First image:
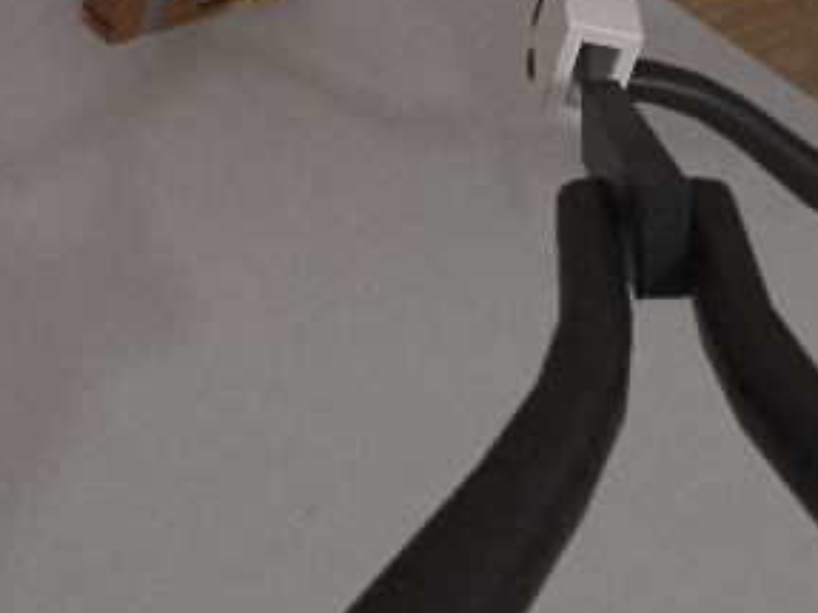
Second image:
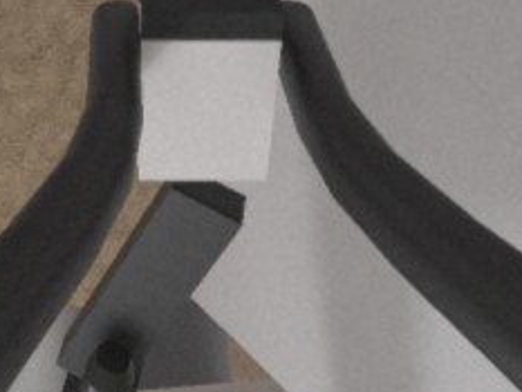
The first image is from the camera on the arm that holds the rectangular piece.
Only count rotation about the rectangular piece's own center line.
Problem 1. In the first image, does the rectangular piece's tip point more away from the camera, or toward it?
Away
